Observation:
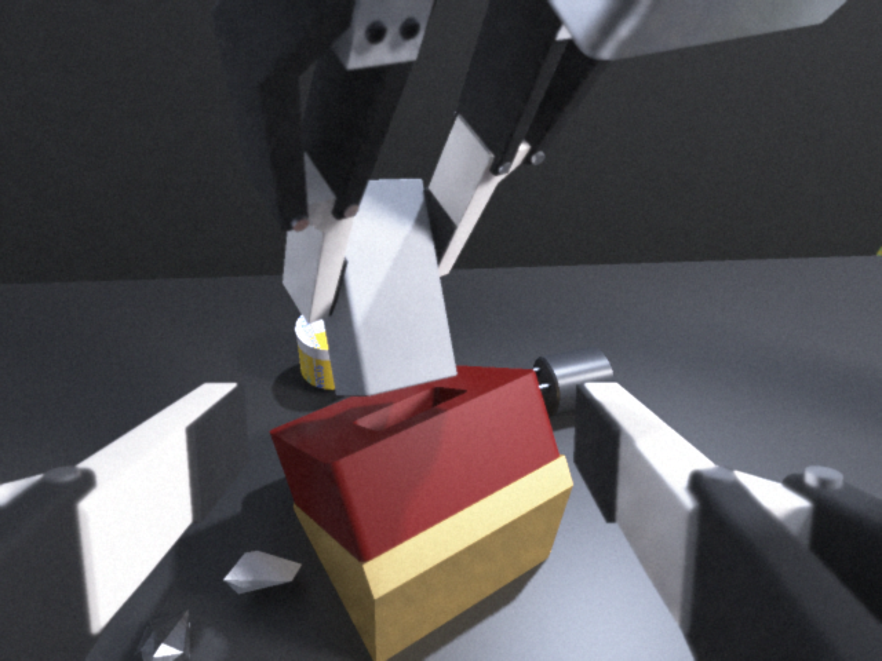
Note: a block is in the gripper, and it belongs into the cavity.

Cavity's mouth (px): (409, 406)
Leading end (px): (396, 385)
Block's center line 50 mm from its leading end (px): (372, 250)
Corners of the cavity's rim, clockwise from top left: (350, 422), (435, 386), (470, 390), (378, 431)
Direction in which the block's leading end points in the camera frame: [0.18, 0.98, 0.01]
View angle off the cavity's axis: 77°
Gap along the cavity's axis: 13.9 mm
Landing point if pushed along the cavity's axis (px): (408, 421)
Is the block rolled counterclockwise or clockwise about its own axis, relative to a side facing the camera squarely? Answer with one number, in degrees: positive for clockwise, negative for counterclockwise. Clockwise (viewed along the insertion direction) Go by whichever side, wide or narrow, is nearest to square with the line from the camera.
-27
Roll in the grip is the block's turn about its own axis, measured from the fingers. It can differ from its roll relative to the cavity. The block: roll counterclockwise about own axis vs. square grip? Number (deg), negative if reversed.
0
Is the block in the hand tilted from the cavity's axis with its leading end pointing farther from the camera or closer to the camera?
Closer
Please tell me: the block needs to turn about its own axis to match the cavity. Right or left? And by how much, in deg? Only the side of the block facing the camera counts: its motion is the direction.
Left, 5°
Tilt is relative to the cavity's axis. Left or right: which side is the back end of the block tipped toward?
Right
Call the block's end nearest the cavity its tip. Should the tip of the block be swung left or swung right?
It should be swung right.
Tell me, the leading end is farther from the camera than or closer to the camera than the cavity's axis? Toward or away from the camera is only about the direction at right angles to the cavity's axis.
Closer
